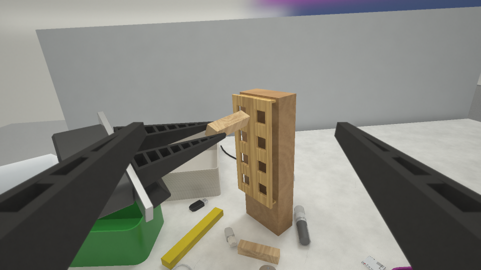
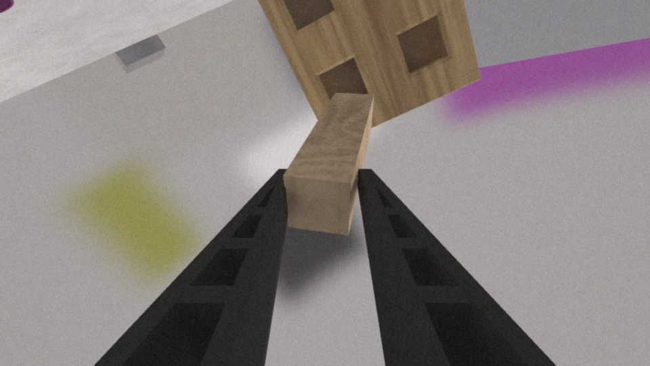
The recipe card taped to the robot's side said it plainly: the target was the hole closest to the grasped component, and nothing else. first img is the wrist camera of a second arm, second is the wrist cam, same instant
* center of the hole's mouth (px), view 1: (259, 117)

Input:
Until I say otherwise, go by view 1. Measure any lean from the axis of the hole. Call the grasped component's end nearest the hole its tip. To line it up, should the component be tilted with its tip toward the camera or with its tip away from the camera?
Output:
Tilt it 12° with its tip toward the camera.
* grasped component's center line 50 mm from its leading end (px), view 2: (329, 174)
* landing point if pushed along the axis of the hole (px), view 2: (348, 97)
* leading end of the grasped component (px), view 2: (353, 112)
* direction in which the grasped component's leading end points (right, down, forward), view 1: [0.59, -0.32, 0.74]
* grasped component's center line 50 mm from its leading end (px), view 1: (219, 129)
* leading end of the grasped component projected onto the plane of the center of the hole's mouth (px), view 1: (259, 113)
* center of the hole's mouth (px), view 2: (344, 85)
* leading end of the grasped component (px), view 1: (243, 117)

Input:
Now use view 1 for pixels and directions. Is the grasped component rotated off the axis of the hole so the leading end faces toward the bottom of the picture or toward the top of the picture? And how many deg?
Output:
up, 5 degrees

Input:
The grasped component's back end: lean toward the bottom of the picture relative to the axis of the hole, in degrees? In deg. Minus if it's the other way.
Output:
5

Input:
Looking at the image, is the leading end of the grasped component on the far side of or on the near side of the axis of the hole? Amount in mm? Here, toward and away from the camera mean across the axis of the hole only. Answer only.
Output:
near side, 2.5 mm

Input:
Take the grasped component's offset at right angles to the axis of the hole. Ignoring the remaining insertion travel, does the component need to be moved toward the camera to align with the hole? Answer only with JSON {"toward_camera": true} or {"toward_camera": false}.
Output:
{"toward_camera": false}
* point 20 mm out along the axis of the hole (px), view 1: (249, 120)
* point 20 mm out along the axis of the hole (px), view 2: (346, 93)

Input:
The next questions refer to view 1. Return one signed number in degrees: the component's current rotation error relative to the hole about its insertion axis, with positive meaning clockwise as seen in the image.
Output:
26

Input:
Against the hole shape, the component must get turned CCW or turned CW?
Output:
CCW
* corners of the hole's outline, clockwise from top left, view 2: (318, 75), (354, 57), (369, 94), (334, 111)
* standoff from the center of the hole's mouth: 29.2 mm

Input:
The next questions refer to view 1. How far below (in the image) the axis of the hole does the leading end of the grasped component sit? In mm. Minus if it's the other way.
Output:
-5.6

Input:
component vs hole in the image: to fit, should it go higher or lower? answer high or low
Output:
low
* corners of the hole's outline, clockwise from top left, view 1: (254, 109), (264, 112), (264, 125), (255, 122)

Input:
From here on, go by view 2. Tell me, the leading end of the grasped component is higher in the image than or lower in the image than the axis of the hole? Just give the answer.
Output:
lower
